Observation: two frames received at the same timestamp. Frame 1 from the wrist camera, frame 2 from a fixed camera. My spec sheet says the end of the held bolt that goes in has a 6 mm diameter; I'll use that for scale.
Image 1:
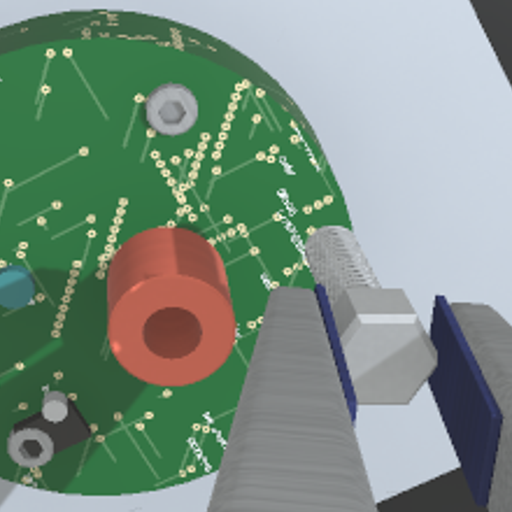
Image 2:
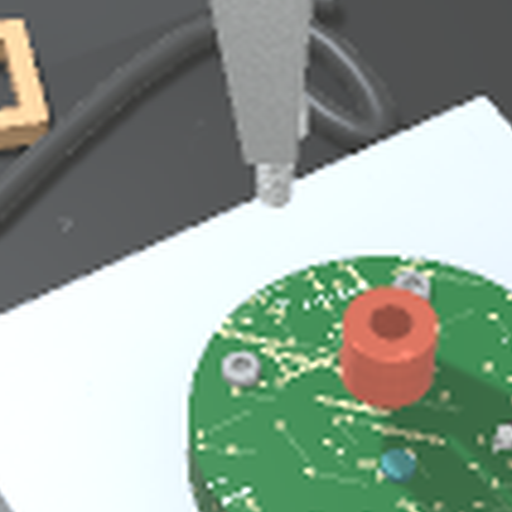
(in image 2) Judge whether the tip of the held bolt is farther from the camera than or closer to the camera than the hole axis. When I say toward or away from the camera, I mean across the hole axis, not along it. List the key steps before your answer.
Image 2: tip at (275, 196), hole at (391, 322)
Image 1: tip at (330, 248), hole at (172, 333)
Let g be the gap along the axis, d the offset away from image 2's camera, and s the offset to the right in image 2
s ≈ -21.2 mm
In image 2 it looks 19.5 mm out along the axis: 0.62 g + 0.79 d + 0.02 s = 19.5
In image 1 it looks 18.2 mm across the axis (right is positive): 0.97 d - 0.22 s = 18.2
Solving: g = 14.4 mm, d = 14.0 mm
=> Farther
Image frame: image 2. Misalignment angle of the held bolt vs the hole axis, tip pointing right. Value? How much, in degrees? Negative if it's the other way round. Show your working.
Tip at (275, 196)
10 mm back along its center line: (276, 156)
If it were straight, that would be at (277, 157)
The difference has a component of 1.5 px left
At about 5.96 px/mm, that's 1.5 / 5.96 = 0.3 mm
Its back end leans asin(0.3 / 10) = 2° that way, so its tip points right
=> 2
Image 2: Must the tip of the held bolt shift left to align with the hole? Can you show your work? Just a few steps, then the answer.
Tip at (275, 196), hole at (391, 322)
Gap along the axis ≈ 14.7 mm
Pushed straight in, it lands at (272, 250)
Its miss has a component of 123.4 px left
Scale that way ≈ 5.83 px/mm
Offset = 123.4 / 5.83 = 21.2 mm
=> No
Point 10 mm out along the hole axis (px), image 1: (177, 377)
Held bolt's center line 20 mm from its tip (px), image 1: (374, 343)
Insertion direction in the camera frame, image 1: [0.02, -0.33, 0.95]
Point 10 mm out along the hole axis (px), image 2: (394, 286)
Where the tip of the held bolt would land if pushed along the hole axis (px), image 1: (308, 192)
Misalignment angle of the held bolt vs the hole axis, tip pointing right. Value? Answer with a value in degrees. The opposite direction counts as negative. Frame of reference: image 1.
-2
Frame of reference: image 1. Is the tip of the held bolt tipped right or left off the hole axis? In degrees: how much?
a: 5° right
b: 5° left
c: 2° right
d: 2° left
d
